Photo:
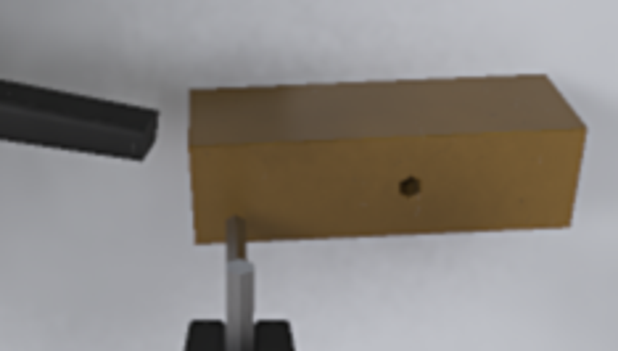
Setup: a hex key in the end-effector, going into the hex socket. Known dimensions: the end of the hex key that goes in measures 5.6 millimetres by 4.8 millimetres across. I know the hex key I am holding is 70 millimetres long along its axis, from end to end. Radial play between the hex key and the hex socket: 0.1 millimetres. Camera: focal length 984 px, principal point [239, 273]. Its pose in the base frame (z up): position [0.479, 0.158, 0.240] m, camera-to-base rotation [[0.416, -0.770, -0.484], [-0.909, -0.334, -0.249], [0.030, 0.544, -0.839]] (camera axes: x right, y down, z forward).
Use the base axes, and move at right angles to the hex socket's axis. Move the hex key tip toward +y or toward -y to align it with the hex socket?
-y

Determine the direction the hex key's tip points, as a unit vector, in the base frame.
[-0.07, -0.05, -1.00]

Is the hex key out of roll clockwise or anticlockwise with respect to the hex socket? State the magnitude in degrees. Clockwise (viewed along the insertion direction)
Can't tell exactly from this view: probably between 22 degrees clockwise and 8 degrees anticlockwise. I'd look again from closer, or from another side.

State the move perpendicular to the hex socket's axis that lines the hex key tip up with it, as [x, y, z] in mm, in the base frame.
[24.6, -34.7, 0.0]

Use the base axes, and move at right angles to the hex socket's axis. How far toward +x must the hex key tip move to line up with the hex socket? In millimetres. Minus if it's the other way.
24.6

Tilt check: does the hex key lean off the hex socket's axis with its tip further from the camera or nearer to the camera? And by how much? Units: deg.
further, 5 degrees

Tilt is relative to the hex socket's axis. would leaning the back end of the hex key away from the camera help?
yes

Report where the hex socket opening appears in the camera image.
[410, 187]

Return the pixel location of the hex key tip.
[235, 224]

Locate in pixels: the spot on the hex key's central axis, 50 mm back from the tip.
[238, 333]

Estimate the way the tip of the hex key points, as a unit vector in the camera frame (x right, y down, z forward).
[-0.02, -0.47, 0.88]

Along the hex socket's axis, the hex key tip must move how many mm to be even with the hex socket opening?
2.4 mm

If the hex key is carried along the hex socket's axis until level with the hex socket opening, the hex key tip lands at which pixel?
[235, 219]
